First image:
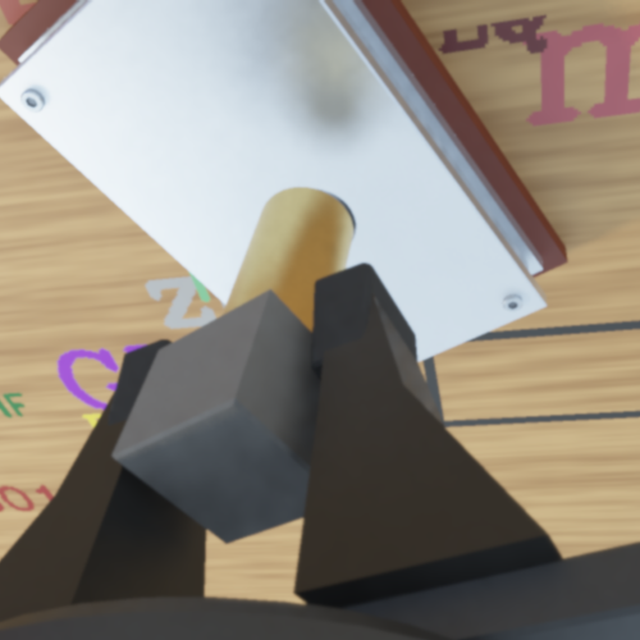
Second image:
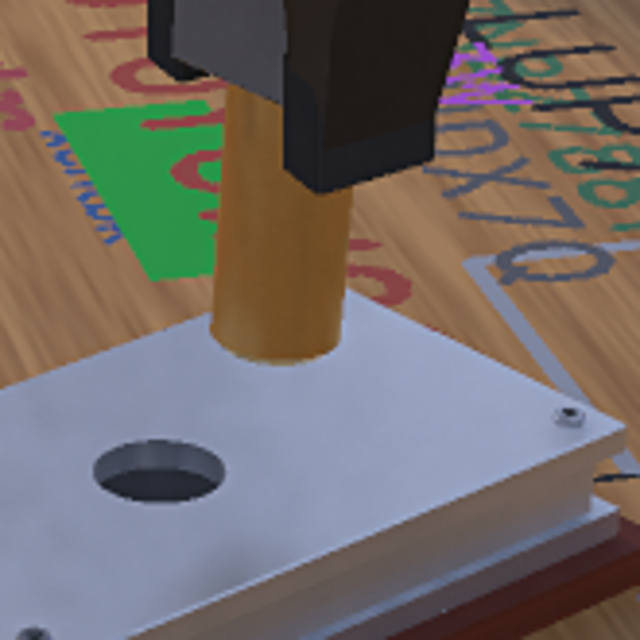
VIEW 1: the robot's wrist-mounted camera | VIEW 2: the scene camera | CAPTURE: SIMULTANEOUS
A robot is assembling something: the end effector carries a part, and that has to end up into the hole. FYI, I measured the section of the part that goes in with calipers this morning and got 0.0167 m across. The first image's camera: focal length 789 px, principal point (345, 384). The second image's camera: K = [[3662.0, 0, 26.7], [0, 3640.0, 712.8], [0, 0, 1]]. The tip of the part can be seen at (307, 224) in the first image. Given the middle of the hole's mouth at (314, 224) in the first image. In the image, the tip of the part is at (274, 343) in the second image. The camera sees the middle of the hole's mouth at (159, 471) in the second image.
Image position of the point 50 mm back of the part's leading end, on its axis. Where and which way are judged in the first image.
(243, 436)

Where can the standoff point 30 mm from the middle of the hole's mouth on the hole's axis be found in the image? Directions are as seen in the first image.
(293, 324)

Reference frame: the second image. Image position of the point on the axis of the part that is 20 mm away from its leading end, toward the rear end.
(285, 197)

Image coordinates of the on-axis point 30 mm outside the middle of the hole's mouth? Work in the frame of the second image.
(162, 263)

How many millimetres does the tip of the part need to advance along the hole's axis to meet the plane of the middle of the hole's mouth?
19.3 mm

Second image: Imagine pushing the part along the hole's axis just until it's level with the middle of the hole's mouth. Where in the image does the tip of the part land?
(270, 475)

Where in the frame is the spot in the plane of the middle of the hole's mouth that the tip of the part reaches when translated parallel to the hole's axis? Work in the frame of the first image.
(320, 164)

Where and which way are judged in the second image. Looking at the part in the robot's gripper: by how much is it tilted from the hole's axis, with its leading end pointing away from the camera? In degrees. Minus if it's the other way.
-2

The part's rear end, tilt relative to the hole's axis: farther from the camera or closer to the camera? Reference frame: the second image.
Farther

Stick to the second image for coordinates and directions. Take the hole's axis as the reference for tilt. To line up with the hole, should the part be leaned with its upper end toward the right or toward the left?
Its upper end should be leaned toward the left.

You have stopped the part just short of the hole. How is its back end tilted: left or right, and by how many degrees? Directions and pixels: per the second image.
Right, 2°

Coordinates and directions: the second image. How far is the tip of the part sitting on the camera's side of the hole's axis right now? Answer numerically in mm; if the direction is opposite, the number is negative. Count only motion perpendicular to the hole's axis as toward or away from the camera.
0.5

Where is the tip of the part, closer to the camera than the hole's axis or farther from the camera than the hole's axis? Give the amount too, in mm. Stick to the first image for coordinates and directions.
Closer, 14.4 mm

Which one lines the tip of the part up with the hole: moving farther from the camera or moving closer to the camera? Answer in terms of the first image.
Farther
